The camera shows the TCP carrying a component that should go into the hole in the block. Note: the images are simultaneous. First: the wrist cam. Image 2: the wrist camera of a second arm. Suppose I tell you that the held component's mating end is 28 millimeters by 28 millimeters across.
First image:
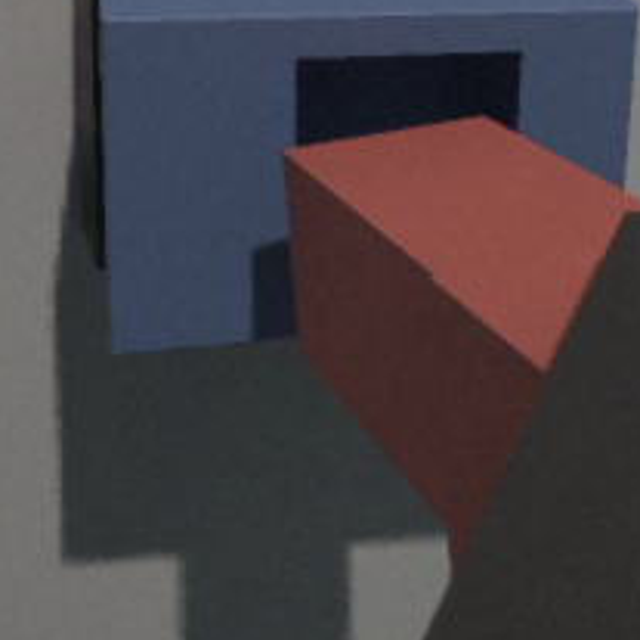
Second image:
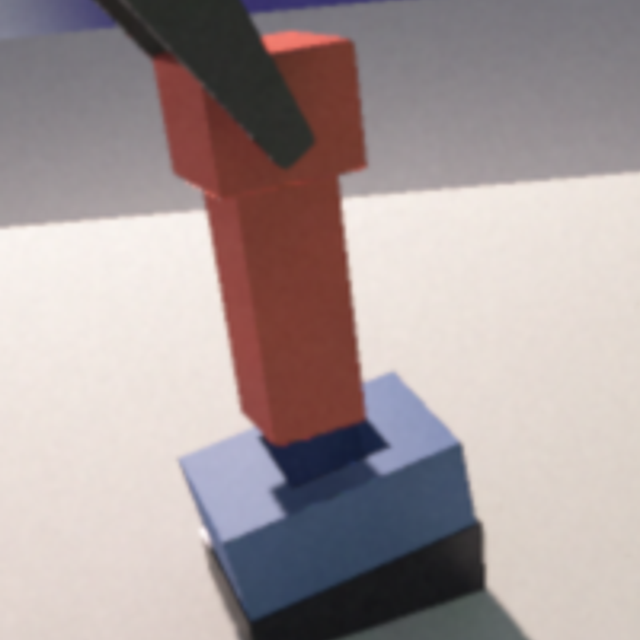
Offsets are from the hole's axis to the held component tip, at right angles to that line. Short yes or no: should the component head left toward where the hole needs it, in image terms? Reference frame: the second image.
No

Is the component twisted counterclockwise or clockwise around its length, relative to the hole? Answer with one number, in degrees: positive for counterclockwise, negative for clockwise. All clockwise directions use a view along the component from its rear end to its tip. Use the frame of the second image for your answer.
4

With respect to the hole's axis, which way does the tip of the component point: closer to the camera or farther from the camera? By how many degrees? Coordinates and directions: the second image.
closer, 9 degrees

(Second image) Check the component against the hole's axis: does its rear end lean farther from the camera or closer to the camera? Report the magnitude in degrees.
farther, 9 degrees

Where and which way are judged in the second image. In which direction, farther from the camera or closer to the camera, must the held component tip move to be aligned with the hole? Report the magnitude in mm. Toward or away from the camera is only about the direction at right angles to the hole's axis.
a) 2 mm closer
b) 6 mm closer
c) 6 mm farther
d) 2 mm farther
c

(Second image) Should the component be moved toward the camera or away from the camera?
away from the camera
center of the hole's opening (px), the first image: (408, 160)
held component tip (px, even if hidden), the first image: (390, 230)
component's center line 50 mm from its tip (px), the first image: (544, 354)
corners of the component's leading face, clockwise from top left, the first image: (289, 155), (472, 124), (484, 299), (305, 341)
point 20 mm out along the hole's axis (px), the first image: (436, 216)
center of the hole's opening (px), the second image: (322, 441)
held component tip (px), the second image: (302, 419)
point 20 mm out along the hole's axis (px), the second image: (307, 386)
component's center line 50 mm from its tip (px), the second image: (278, 249)
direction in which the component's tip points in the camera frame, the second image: [0.12, 0.87, 0.47]
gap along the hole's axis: 13 mm
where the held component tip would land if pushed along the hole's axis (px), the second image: (313, 455)
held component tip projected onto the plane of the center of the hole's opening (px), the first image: (374, 192)
